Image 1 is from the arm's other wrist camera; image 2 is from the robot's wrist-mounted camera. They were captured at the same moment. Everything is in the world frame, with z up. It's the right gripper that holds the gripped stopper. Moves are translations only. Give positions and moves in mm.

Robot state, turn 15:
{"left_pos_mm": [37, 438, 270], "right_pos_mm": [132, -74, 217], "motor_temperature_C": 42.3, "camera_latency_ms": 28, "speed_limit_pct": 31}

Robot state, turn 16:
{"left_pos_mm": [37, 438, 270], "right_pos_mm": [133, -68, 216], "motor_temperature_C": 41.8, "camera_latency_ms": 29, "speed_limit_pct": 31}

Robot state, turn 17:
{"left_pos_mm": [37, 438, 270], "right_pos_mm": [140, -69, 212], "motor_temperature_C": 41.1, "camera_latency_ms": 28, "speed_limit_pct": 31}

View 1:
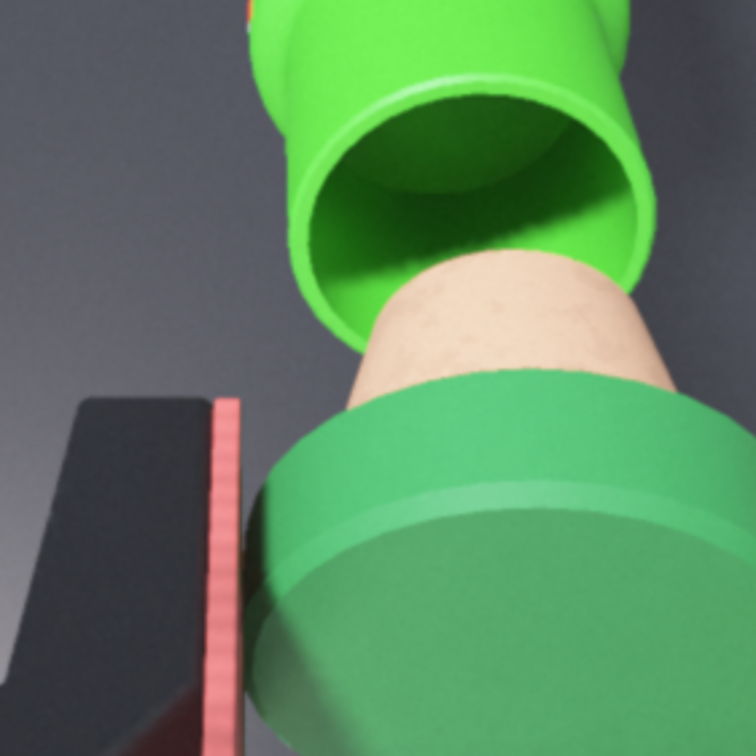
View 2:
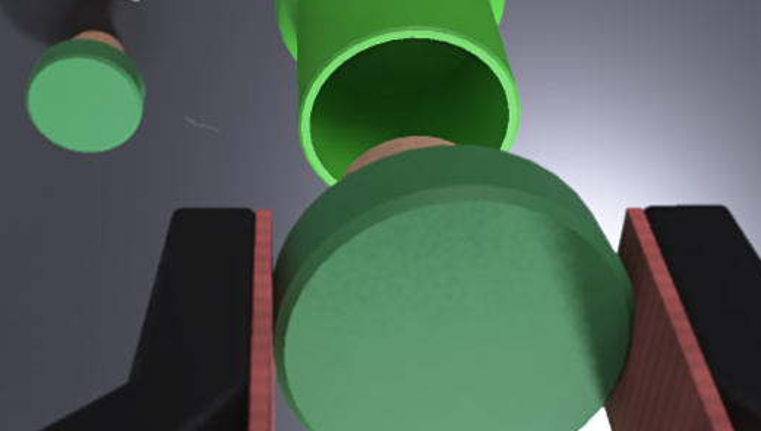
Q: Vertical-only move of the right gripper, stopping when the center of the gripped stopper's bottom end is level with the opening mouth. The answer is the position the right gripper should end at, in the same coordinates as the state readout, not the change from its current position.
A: [140, -69, 196]
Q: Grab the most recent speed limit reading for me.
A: 31%
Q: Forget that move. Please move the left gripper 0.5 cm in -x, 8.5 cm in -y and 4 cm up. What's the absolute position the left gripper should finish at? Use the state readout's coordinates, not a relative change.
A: [32, 353, 310]
